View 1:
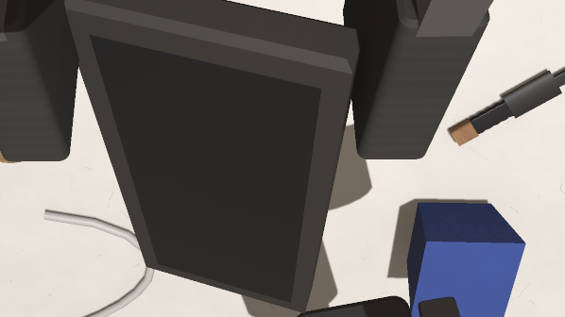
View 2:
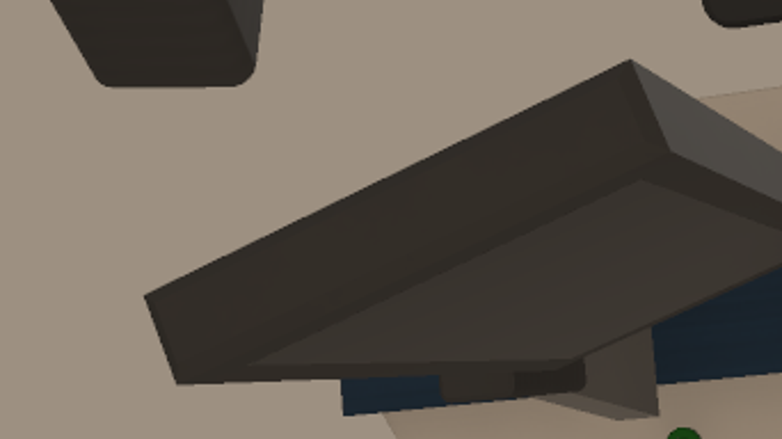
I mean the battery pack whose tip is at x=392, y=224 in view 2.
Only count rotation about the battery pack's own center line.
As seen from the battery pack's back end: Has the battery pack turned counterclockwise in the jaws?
no
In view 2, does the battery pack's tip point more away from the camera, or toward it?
toward
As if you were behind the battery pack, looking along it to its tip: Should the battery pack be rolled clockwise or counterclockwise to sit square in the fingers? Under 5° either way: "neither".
counterclockwise
